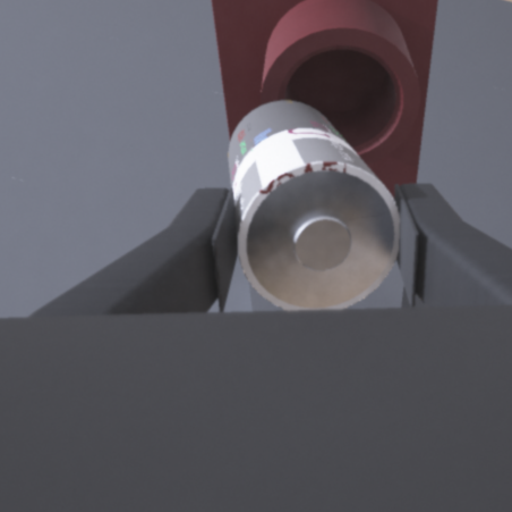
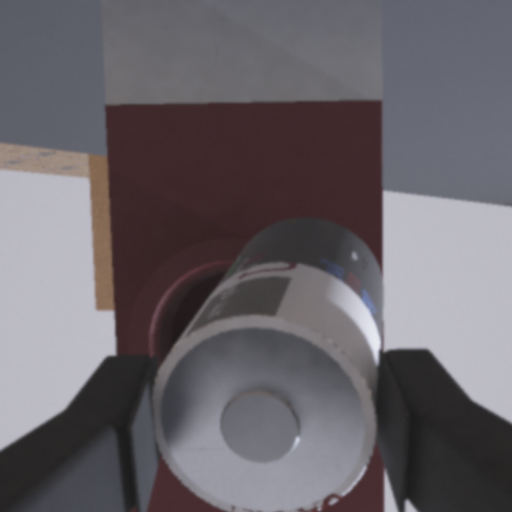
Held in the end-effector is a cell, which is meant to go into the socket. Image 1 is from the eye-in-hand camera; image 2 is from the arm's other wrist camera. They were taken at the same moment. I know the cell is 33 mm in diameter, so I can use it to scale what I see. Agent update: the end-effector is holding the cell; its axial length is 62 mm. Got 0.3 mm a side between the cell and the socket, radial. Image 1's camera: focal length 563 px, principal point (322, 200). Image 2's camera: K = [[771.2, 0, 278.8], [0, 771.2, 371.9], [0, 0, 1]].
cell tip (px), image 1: (284, 155)
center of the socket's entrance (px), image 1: (340, 105)
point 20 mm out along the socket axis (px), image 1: (344, 141)
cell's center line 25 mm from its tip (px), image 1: (296, 183)
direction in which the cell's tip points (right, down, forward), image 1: [-0.18, -0.35, 0.92]
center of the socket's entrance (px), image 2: (231, 343)
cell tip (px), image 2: (306, 293)
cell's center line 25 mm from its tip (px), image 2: (292, 334)
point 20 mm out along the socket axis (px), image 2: (227, 350)
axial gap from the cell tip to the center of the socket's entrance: 9.6 mm
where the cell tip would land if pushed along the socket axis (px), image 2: (304, 292)
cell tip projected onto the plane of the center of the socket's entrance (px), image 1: (285, 138)
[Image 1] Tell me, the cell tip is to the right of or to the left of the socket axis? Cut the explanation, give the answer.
left
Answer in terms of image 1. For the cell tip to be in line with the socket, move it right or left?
right
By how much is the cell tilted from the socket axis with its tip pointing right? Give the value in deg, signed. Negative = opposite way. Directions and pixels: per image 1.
-9
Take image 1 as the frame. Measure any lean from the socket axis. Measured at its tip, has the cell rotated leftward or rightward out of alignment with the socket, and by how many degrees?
Leftward, 9°
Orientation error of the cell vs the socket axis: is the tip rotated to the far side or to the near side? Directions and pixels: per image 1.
far side
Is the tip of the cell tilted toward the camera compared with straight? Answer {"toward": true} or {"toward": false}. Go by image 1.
{"toward": false}
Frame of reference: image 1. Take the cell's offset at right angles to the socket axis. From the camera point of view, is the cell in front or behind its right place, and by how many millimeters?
Behind, 11.1 mm
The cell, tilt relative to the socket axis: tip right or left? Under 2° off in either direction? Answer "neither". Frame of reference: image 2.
right
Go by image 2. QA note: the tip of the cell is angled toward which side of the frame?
Right
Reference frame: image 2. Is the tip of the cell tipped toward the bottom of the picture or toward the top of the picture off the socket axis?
up
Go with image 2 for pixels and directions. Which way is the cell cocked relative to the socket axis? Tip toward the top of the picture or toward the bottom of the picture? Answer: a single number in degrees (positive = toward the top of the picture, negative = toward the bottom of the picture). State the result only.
+17
